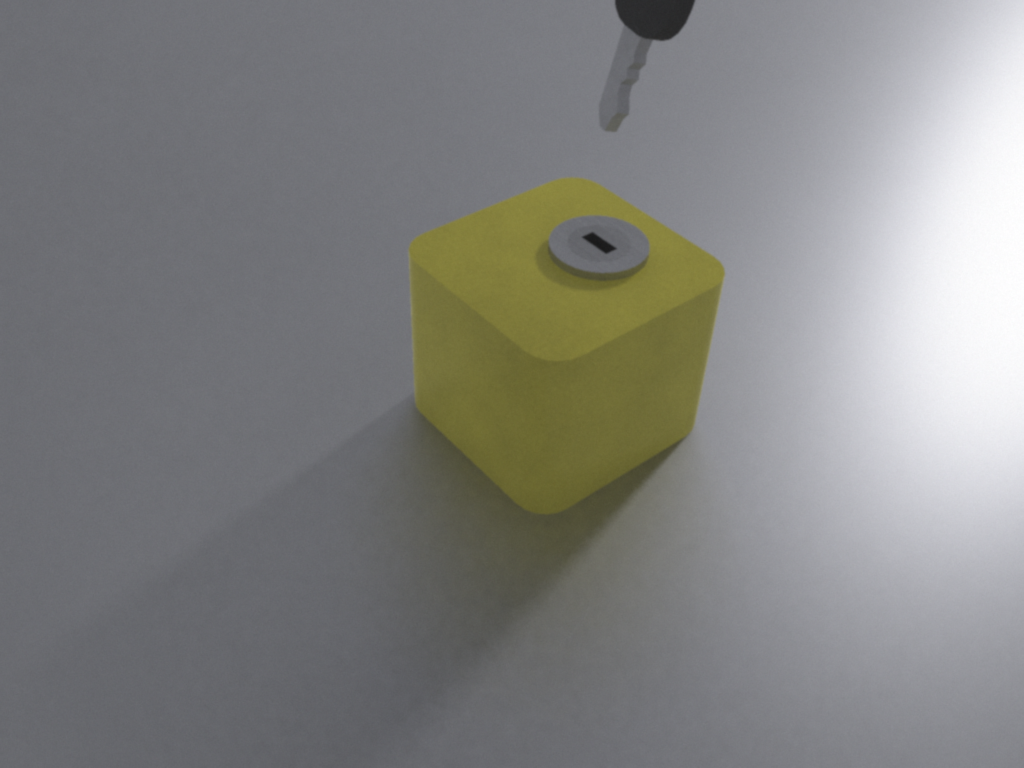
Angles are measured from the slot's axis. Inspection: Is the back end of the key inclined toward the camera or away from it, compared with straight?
The back end is inclined 8.6° away from the camera.

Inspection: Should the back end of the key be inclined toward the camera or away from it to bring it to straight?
The back end should be inclined 8.6° toward the camera.

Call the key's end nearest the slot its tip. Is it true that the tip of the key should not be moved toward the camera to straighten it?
Yes

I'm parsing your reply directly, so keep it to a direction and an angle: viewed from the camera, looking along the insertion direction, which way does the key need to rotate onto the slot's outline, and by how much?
counterclockwise 17.5°

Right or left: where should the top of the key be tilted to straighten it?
left

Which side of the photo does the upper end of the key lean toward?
The right.

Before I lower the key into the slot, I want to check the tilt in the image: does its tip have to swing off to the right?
Yes
